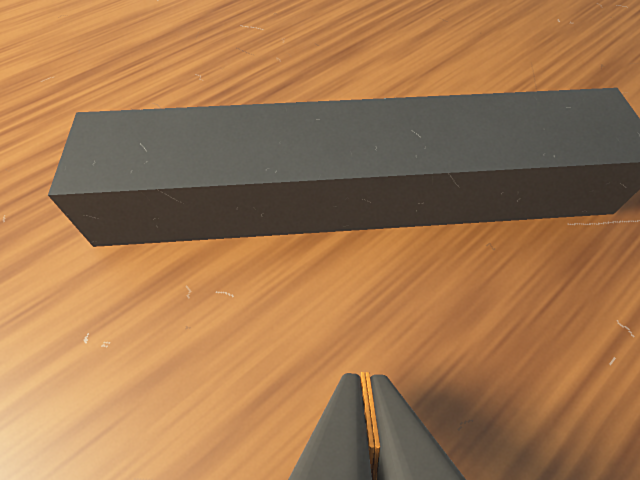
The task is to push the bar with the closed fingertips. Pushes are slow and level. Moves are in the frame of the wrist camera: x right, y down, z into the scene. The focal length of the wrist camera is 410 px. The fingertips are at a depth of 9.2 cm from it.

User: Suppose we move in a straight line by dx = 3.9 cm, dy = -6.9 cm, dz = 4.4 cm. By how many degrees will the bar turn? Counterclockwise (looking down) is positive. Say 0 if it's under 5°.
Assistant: 19
